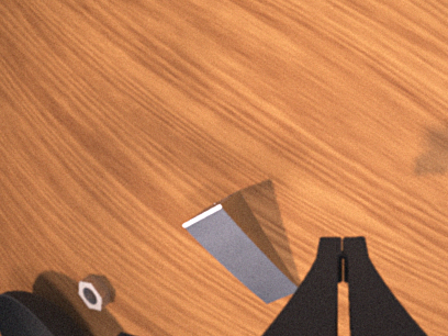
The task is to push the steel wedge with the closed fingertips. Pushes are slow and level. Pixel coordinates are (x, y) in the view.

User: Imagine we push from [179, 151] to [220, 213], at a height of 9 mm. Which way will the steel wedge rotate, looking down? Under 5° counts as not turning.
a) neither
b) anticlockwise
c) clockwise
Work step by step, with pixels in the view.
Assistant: In the view, it goes mostly down.
The center of mass is at [238, 242].
The push's line passes through the center of mass.
Pushing down, through the center of mass, slides it with almost no turn.
Answer: a
